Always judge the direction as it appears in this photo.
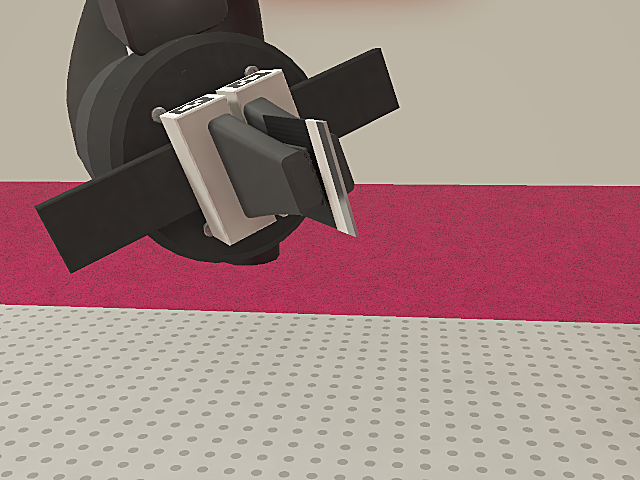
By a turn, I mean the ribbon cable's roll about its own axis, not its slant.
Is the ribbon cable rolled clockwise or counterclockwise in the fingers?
clockwise
